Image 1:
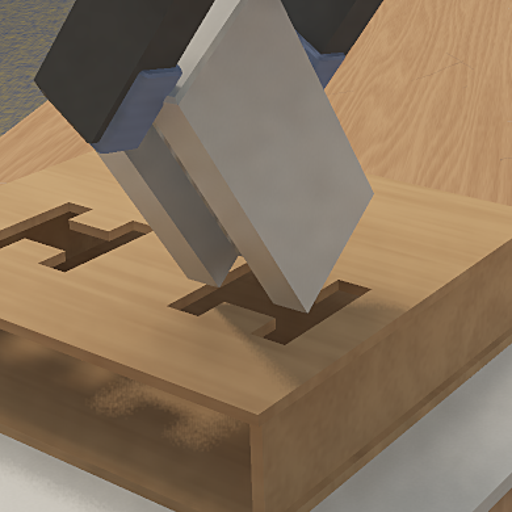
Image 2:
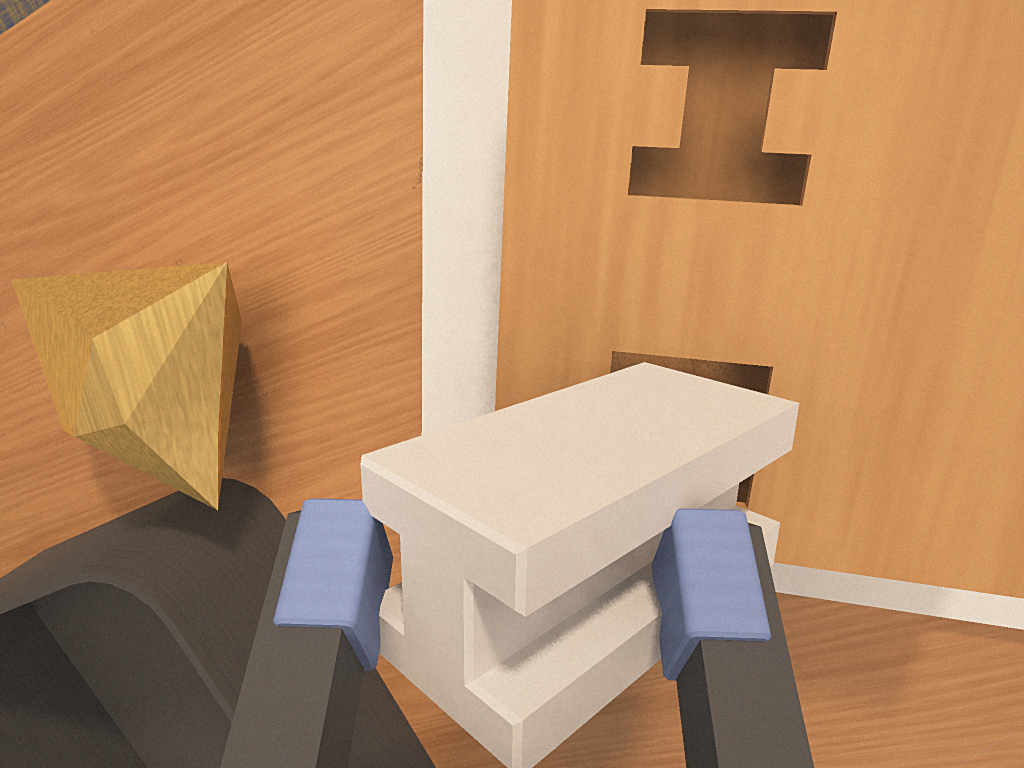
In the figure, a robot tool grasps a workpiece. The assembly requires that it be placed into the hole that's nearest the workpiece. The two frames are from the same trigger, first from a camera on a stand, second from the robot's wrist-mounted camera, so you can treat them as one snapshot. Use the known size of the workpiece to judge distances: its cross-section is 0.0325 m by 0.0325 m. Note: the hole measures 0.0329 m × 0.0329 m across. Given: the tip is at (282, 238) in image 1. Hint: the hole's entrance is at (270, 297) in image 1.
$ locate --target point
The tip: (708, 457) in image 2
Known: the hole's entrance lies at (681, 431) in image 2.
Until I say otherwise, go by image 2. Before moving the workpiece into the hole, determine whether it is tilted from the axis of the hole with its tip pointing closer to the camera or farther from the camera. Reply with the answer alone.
farther
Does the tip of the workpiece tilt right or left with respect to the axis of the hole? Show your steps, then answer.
Tip at (708, 457)
50 mm back along its center line: (534, 552)
If it were straight, that would be at (736, 614)
The difference has a component of 197.3 px left
At about 7.15 px/mm, that's 197.3 / 7.15 = 27.6 mm
Its tail end leans asin(27.6 / 50) = 34° that way, so its tip points right
So: right
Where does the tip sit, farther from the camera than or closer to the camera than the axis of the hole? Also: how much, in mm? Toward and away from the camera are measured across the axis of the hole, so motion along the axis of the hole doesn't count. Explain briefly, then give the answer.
Image 2: tip at (708, 457), hole at (681, 431)
Image 1: tip at (282, 238), hole at (270, 297)
Let g be the gap along the axis, d the offset away from image 2's camera, and s the offset to the right in image 2
s ≈ 4.7 mm
In image 2 it looks 5.6 mm out along the axis: 0.38 g + 0.93 d - 0.04 s = 5.6
In image 1 it looks 13.0 mm out along the axis: 0.9 g - 0.18 d + 0.39 s = 13.0
Solving: g = 12.6 mm, d = 1.1 mm
So: farther, 1.1 mm
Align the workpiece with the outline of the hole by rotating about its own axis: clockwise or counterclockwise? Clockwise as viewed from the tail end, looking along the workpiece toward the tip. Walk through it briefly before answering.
Across its tip, its midline runs from (700, 525) to (717, 384)
Matched to the hole, that would run from (698, 524) to (719, 384)
So it's rolled about 2° counterclockwise
So: clockwise
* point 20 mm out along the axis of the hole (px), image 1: (268, 214)
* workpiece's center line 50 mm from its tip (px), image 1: (193, 91)
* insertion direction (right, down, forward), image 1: [0.01, 0.94, 0.35]
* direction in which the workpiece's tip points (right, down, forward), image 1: [0.32, 0.60, 0.73]
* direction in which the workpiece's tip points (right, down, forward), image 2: [0.72, -0.21, 0.67]
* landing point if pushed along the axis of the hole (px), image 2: (704, 433)
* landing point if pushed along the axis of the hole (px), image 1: (283, 289)
